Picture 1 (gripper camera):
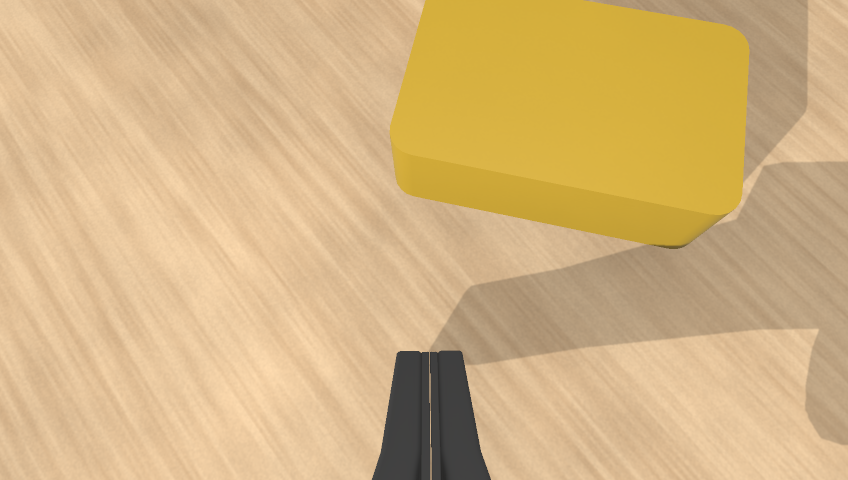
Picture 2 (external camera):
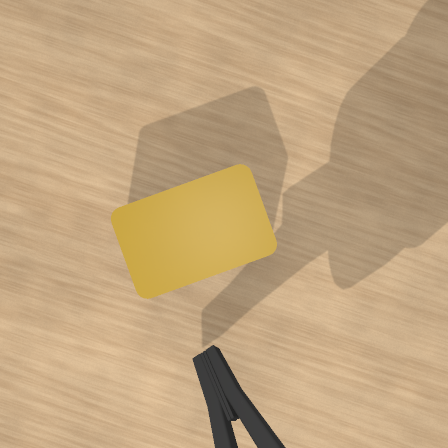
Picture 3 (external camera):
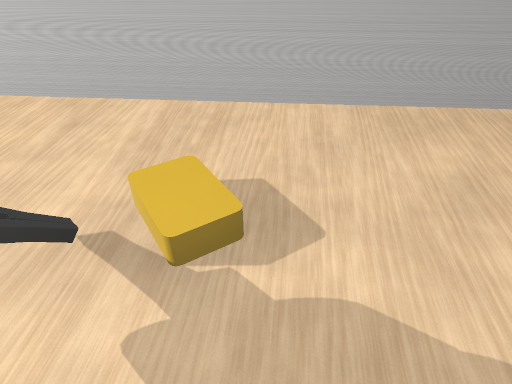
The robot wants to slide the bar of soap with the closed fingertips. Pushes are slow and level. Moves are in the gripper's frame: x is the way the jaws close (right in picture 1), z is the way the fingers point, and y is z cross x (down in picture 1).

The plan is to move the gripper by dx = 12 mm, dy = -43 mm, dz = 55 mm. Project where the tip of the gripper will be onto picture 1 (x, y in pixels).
[470, 103]

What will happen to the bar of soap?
It slides, and turns clockwise by about 30° (seen from above).
